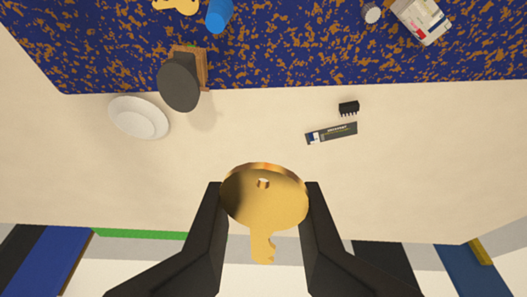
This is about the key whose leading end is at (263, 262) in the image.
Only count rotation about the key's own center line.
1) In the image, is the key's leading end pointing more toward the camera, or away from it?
Away

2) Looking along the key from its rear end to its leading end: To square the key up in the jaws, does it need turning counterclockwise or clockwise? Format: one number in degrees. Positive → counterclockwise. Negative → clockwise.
9

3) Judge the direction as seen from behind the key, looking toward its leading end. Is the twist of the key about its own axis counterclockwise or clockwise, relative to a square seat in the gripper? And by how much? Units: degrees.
9° clockwise
